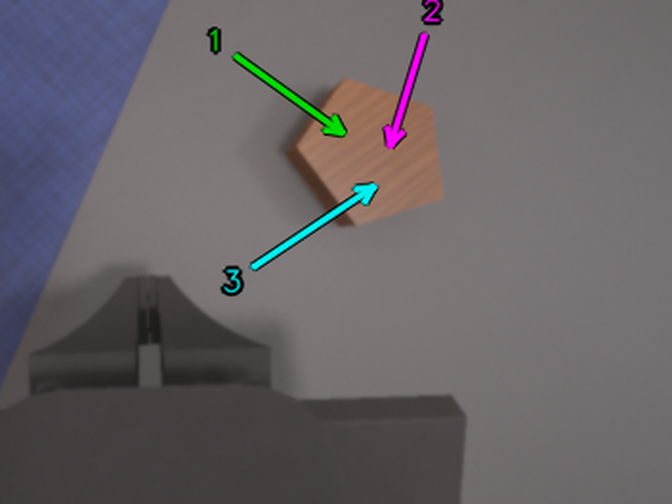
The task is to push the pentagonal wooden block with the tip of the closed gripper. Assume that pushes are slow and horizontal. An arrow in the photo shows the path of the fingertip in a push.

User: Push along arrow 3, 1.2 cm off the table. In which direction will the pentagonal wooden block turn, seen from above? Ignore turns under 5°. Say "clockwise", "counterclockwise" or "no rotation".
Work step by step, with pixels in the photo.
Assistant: The push goes from [253, 266] to [373, 187].
In the photo, it goes mostly right.
The center of mass is at [365, 153]. Projected to the push's height, it's at [369, 151].
The push's line passes below the center of mass.
Pushing right, below the center of mass, turns it counterclockwise.
Answer: counterclockwise
